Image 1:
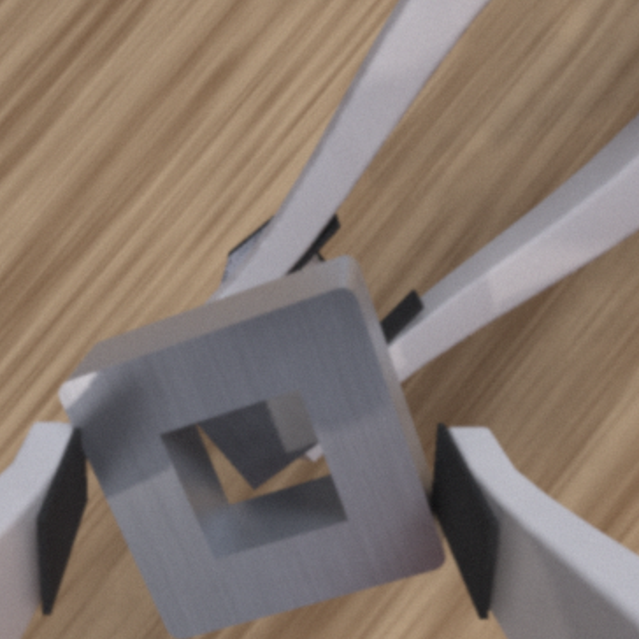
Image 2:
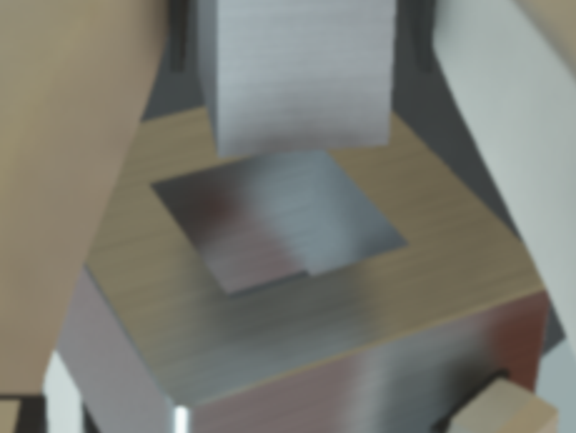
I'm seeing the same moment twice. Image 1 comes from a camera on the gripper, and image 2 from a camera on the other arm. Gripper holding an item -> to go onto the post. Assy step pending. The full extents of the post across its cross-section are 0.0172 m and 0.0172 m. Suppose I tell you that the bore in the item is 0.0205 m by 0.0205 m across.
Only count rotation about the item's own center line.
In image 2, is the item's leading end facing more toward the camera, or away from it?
Toward
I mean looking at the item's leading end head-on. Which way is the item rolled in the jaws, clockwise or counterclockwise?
Clockwise
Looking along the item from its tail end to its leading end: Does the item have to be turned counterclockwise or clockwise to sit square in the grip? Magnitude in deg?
22° clockwise
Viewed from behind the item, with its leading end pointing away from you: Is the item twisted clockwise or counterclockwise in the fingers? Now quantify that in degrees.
22° counterclockwise
